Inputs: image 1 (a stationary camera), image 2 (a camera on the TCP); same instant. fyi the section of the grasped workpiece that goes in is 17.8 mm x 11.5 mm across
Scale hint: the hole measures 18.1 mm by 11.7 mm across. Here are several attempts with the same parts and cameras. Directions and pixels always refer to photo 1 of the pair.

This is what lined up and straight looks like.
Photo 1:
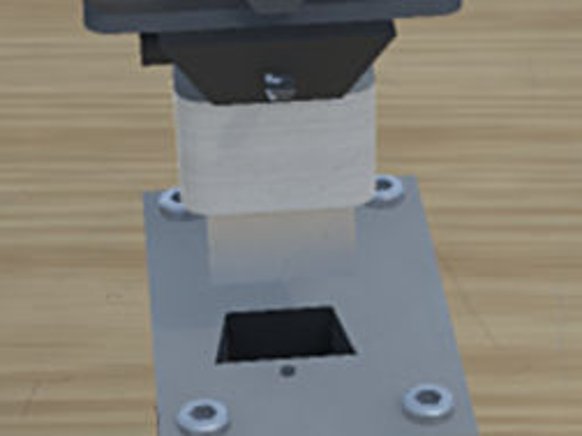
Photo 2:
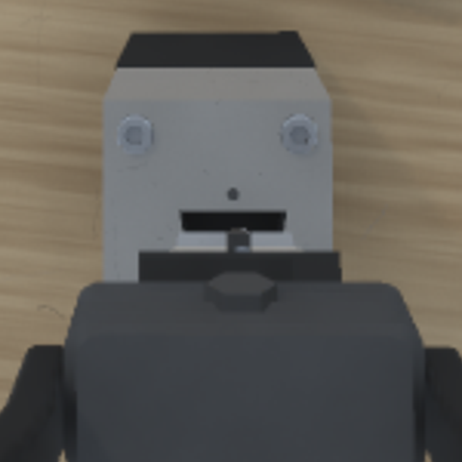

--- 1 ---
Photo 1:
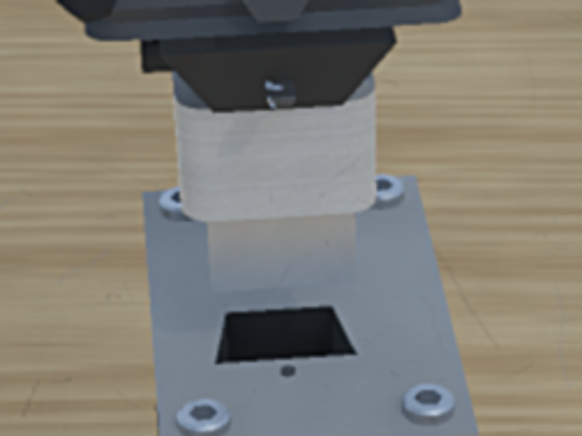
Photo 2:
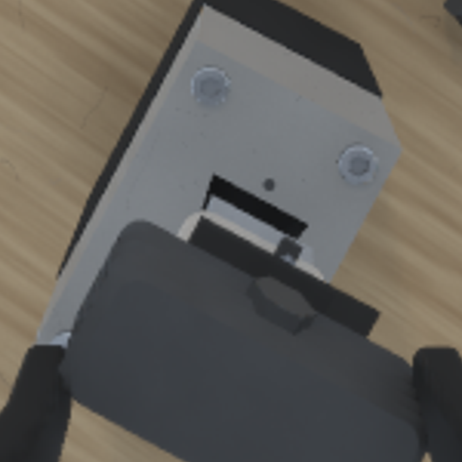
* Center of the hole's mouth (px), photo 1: (282, 333)
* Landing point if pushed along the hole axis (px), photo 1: (282, 334)

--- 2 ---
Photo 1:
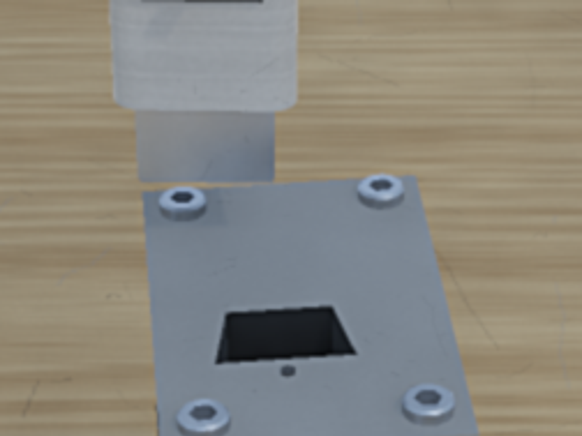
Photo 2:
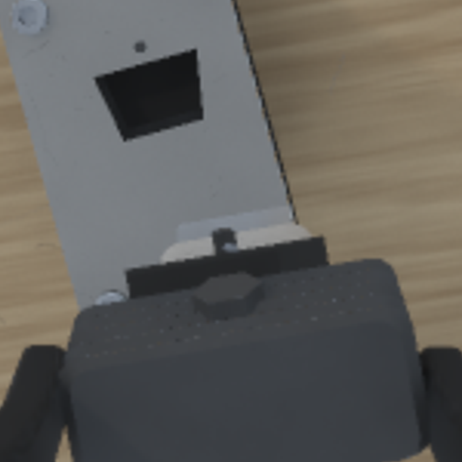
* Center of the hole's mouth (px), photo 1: (282, 333)
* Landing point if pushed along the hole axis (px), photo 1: (211, 235)

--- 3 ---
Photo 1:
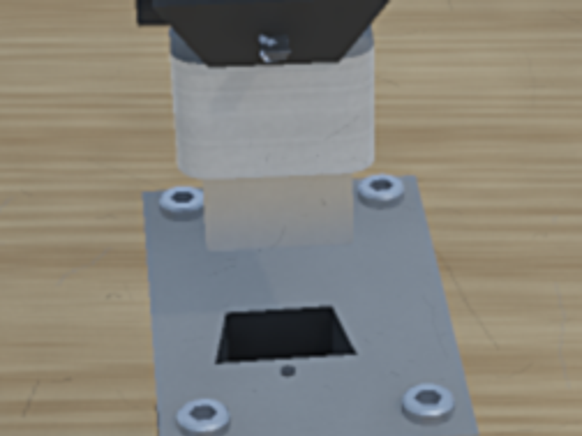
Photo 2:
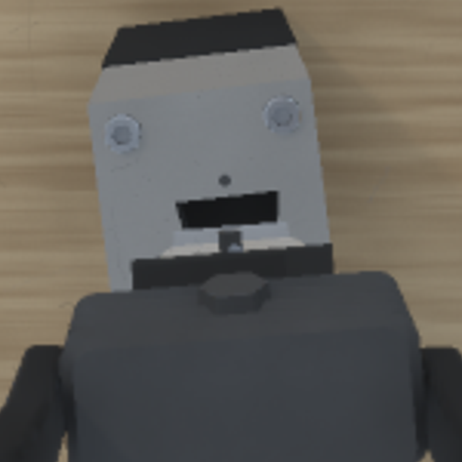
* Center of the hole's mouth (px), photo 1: (282, 333)
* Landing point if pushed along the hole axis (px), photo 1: (282, 334)
